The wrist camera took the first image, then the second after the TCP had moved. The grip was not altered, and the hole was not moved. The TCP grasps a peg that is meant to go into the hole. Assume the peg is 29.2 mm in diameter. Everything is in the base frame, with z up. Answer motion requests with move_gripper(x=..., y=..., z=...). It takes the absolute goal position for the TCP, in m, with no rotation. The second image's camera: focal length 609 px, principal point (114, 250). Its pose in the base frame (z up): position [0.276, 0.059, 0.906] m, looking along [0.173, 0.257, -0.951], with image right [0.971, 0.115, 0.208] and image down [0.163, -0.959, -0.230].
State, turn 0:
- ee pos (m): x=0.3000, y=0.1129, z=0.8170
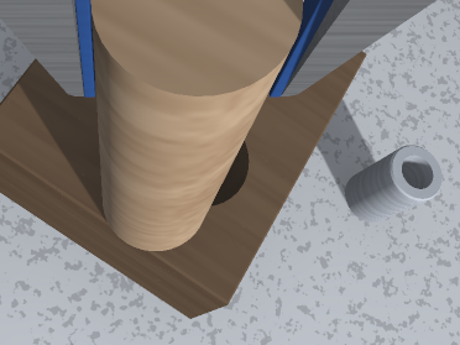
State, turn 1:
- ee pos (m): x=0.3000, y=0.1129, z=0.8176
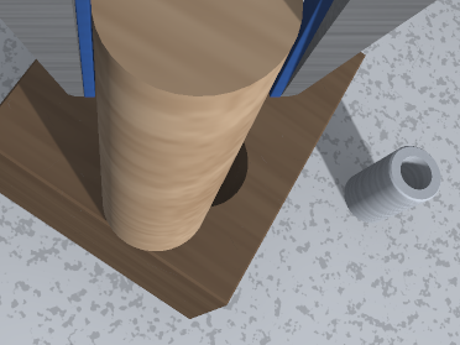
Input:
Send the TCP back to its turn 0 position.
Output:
move_gripper(x=0.3000, y=0.1129, z=0.8170)

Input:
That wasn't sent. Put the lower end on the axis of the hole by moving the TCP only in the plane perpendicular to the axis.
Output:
move_gripper(x=0.3127, y=0.1312, z=0.8176)
